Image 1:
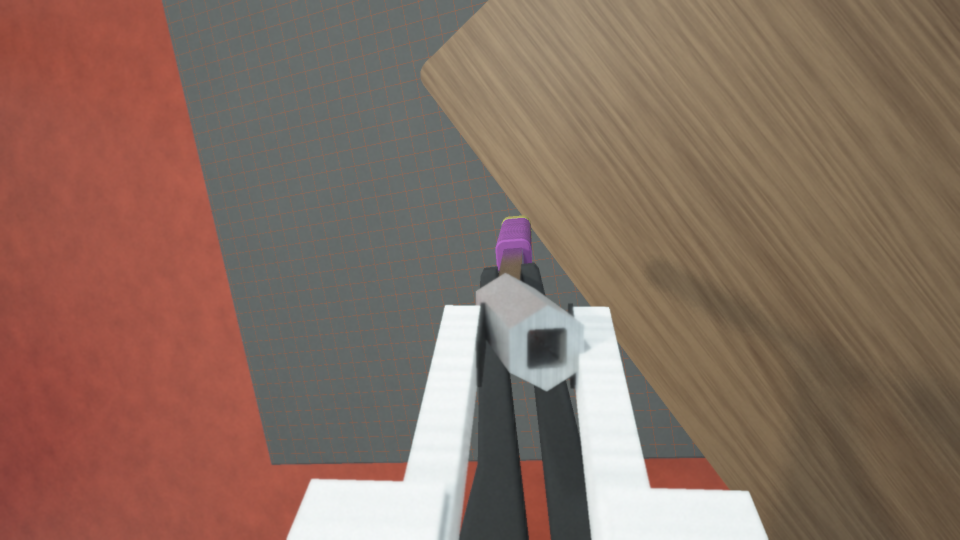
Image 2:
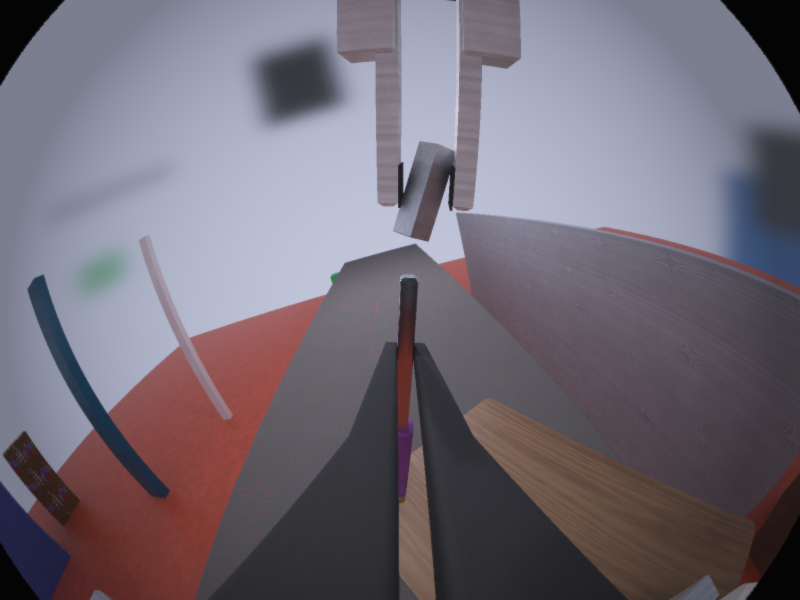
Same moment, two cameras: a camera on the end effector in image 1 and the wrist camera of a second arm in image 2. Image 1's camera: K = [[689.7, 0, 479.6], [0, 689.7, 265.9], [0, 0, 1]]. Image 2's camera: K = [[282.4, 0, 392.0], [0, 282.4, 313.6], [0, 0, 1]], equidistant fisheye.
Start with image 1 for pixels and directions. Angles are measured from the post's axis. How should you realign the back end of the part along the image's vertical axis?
Tilt it down

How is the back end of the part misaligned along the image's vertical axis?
Tilted up

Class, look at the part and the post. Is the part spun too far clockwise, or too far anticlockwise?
clockwise

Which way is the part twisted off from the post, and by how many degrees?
Clockwise, 5°

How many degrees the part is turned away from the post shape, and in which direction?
5° clockwise

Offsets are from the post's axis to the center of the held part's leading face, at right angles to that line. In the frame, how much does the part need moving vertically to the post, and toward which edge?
4 mm, toward the bottom edge

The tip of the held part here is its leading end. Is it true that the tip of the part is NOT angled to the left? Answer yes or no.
no

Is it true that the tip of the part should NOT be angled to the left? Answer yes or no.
yes

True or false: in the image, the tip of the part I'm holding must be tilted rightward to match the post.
True
